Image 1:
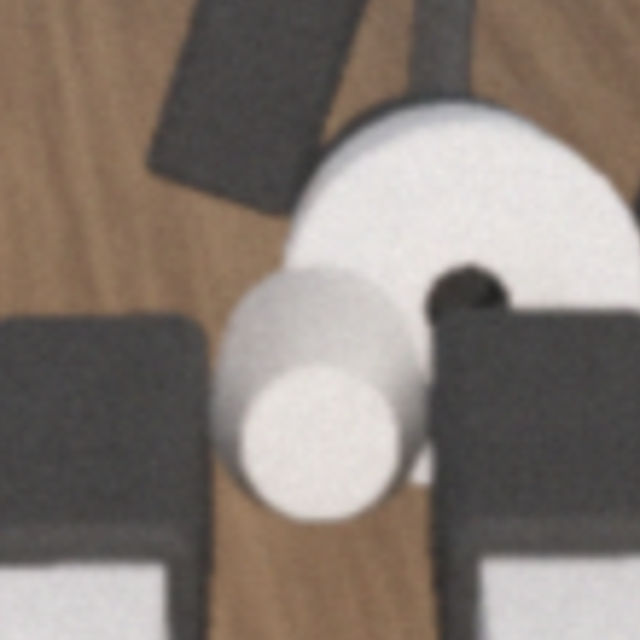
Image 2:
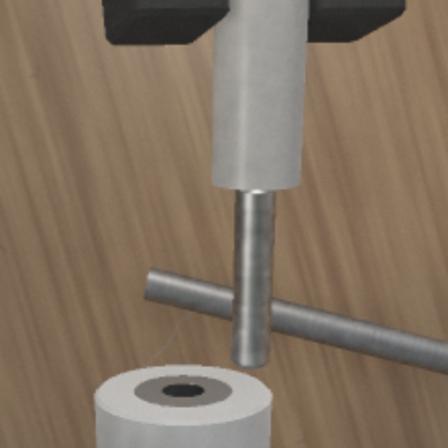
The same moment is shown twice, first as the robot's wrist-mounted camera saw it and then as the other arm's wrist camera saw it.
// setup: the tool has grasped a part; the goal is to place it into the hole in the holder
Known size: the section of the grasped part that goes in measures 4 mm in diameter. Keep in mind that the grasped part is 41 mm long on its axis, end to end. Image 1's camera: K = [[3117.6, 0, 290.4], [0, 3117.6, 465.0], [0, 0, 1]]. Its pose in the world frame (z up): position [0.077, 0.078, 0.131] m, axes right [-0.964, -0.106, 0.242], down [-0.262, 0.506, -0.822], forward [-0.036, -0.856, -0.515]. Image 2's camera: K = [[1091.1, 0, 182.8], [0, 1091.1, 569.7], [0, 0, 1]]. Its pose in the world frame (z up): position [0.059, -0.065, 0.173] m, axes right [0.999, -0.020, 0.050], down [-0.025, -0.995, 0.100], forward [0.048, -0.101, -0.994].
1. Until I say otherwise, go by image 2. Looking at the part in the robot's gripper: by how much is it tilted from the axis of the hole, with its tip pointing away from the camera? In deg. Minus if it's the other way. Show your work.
If it were straight, the part would be seen about 73° from end-on
It's seen about 73° from end-on
Its tail end leans 73 - 73 = 0°
Answer: 0
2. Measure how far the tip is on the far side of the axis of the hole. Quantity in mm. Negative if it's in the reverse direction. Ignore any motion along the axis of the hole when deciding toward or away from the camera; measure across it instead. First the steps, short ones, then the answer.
Tip at (250, 365), hole at (183, 390)
Gap along the axis ≈ 1.9 mm
Pushed straight in, it lands at (250, 383)
Its miss has a component of 8.4 px away from the camera
Scale that way ≈ 3.08 px/mm
Offset = 8.4 / 3.08 = 2.7 mm
Answer: 2.7
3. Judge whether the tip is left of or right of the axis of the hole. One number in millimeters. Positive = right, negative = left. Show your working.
Tip at (250, 365), hole at (183, 390)
Gap along the axis ≈ 1.9 mm
Pushed straight in, it lands at (250, 383)
Its miss has a component of 66.6 px right
Scale that way ≈ 9.66 px/mm
Offset = 66.6 / 9.66 = 6.9 mm
Answer: 6.9
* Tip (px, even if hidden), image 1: (317, 315)
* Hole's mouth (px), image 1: (467, 307)
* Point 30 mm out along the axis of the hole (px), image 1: (504, 390)
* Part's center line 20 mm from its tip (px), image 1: (318, 368)
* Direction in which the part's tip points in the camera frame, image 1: [0.01, -0.16, 0.99]
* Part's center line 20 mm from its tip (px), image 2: (256, 161)
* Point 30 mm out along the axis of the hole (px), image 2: (183, 69)
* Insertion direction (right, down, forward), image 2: [0.00, 0.88, 0.47]
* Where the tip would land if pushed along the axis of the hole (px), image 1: (317, 311)
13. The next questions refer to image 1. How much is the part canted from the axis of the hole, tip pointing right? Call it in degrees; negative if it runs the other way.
0
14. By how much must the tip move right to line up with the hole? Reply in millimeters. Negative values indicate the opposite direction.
7.4
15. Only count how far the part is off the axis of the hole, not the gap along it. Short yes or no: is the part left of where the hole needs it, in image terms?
Yes
